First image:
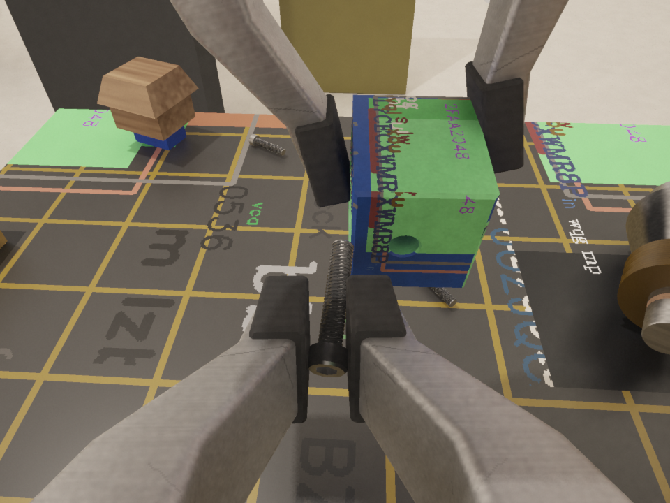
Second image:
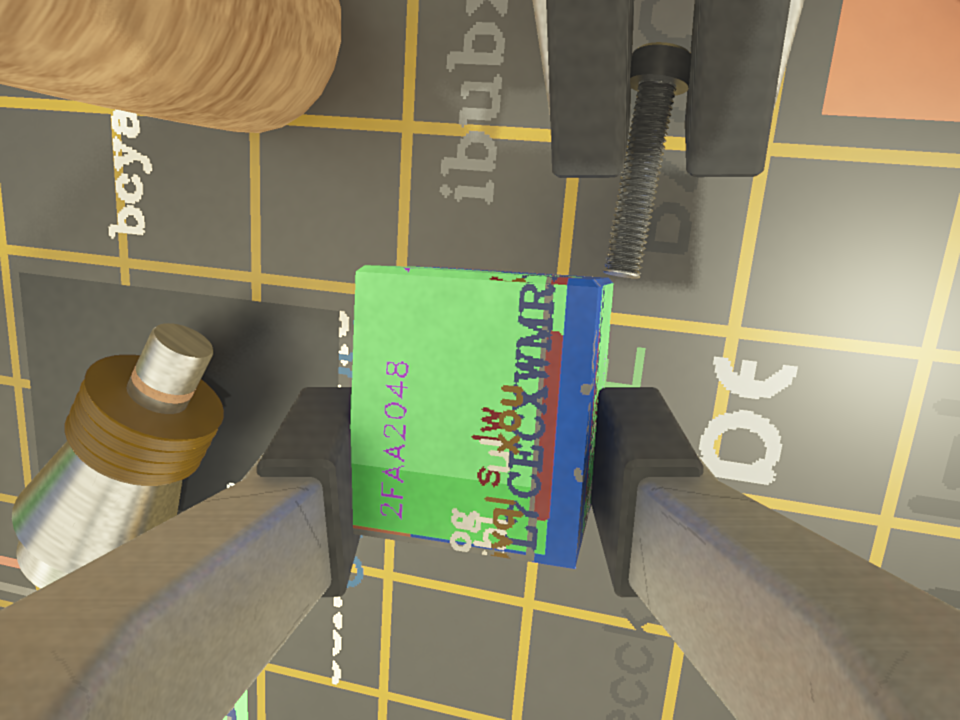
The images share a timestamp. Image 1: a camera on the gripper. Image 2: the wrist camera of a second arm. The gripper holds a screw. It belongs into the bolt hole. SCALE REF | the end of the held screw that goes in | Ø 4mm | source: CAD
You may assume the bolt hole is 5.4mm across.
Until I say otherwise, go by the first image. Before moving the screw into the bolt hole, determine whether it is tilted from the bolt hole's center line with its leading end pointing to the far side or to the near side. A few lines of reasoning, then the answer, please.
If it were straight, the screw would be seen about 51° from end-on
It's seen about 56° from end-on
Its back end leans 56 - 51 = 5° to the far side, so its leading end points to the near side
Answer: near side
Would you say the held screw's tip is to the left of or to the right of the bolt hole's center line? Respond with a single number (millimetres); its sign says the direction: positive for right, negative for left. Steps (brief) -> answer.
Leading end at (343,245), bolt hole at (403,246)
Gap along the axis ≈ 0.4 mm
Pushed straight in, it lands at (343,243)
Its miss has a component of 60.7 px left
Scale that way ≈ 5.65 px/mm
Offset = 60.7 / 5.65 = 10.7 mm
Answer: -10.7
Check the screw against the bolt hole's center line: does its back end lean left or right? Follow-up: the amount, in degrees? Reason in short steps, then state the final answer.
Leading end at (343,245)
20 mm back along its center line: (329,352)
If it were straight, that would be at (342,348)
The difference has a component of 13.9 px left
At about 6.54 px/mm, that's 13.9 / 6.54 = 2.1 mm
Its back end leans asin(2.1 / 20) = 6° that way, so its leading end points right
Answer: left, 6 deg
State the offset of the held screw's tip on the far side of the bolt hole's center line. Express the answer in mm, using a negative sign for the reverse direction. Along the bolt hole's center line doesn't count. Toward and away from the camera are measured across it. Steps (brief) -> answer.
The first image: leading end at (343,245), bolt hole at (403,246)
The second image: leading end at (621,275), bolt hole at (520,273)
Let g be the gap along the axis, d the offset away from the first image's camera, and s the offset to the right in the first image
s ≈ -10.7 mm
In the first image it looks -1.2 mm out along the axis: 0.78 g + 0.63 d + 0.05 s = -1.2
In the second image it looks 0.4 mm out along the axis: 1.0 g + 0.01 d = 0.4
Solving: g = 0.4 mm, d = -1.6 mm
Answer: -1.6
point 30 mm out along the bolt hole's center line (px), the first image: (419,414)
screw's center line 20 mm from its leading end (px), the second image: (658,82)
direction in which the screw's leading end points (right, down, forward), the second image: [-0.17, 0.98, 0.07]
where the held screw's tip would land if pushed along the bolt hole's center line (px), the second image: (620,279)
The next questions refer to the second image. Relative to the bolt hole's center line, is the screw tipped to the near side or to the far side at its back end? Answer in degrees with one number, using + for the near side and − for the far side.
-5
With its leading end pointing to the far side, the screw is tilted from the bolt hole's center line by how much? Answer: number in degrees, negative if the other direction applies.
-5
